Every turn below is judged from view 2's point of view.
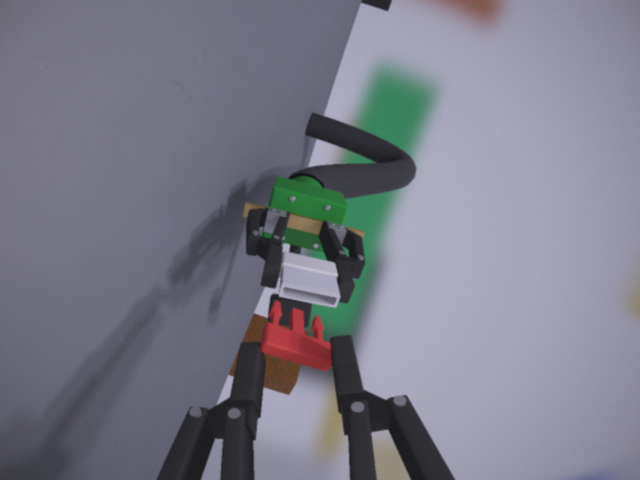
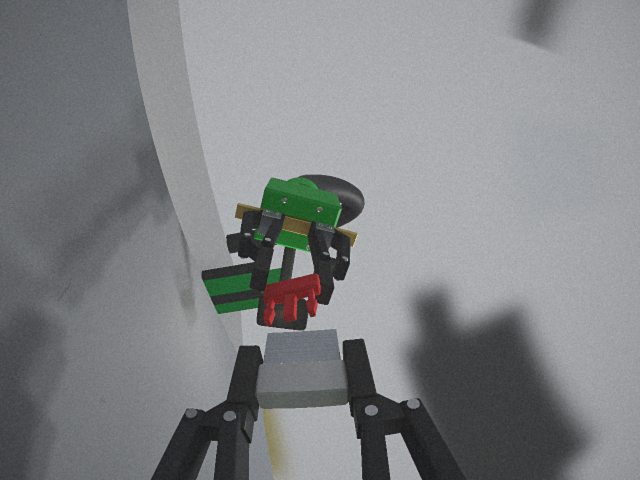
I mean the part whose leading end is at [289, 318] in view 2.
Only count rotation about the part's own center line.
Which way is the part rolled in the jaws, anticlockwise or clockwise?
Anticlockwise

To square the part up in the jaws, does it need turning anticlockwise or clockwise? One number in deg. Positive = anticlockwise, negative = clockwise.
-30

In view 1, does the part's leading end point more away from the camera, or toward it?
Away
